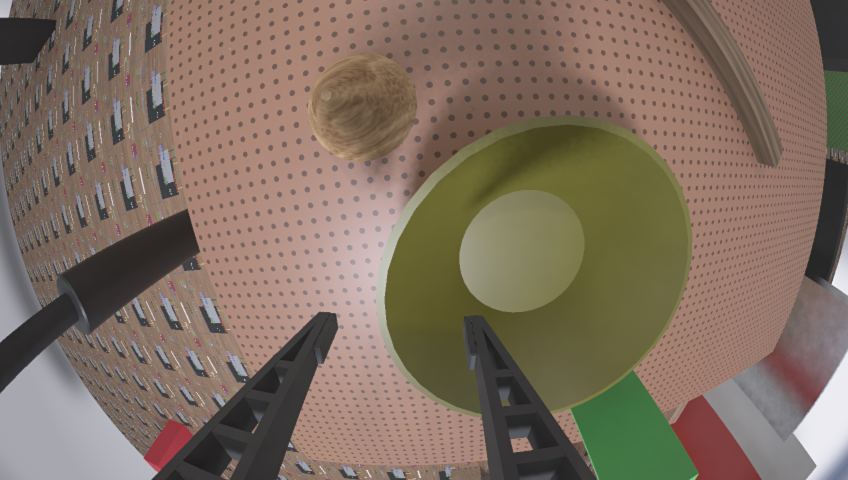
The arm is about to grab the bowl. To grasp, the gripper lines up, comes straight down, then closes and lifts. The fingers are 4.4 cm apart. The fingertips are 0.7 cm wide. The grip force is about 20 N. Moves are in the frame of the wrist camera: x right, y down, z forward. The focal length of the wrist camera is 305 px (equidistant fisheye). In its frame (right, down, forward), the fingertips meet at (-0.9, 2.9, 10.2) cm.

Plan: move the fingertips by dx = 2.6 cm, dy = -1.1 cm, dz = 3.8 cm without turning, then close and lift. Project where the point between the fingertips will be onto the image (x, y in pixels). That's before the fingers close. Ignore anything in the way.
(462, 278)

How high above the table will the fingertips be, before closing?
3.7 cm

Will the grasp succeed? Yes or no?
No
